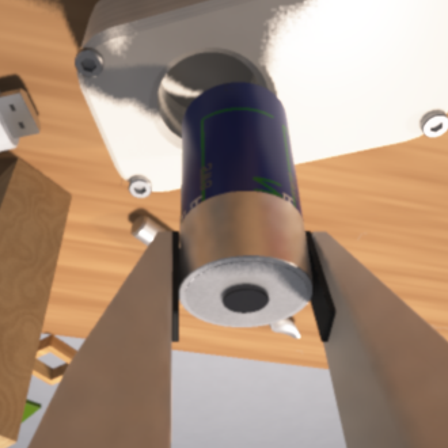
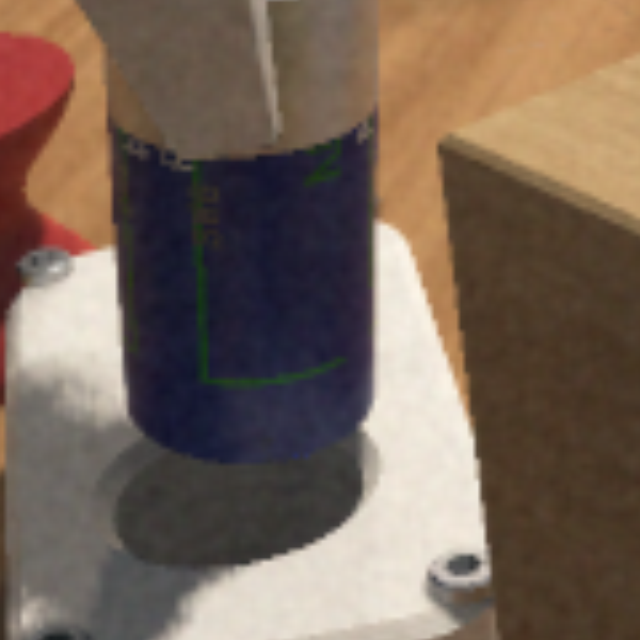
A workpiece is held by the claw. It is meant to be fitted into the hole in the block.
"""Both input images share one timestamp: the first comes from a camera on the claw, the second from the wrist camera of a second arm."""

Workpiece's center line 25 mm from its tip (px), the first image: (239, 200)
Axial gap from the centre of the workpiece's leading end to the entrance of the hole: 6.5 mm
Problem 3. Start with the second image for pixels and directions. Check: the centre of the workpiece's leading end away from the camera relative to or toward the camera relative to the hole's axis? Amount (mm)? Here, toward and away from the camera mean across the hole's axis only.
5.5 mm away
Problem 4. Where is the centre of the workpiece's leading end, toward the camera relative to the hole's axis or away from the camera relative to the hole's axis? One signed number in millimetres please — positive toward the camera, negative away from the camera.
-5.5
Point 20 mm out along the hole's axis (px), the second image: (202, 314)
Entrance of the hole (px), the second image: (234, 481)
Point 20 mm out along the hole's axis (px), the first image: (211, 151)
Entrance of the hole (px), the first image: (208, 105)
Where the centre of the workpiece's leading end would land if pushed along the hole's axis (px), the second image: (260, 448)
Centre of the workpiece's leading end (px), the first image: (234, 125)
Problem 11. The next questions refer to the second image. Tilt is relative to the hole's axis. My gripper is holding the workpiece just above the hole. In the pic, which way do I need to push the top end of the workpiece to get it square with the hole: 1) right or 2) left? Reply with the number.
2
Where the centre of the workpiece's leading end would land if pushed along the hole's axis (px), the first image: (232, 111)
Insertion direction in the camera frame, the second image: [0.10, 0.79, 0.61]
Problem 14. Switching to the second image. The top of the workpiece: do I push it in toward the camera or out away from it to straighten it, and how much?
Out away from the camera, 3 degrees
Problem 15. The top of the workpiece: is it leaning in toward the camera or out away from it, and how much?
In toward the camera, 3 degrees
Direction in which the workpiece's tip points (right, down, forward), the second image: [-0.03, 0.78, 0.63]
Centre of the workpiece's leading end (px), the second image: (250, 395)
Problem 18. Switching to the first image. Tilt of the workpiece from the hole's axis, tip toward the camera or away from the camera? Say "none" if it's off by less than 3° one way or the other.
Toward
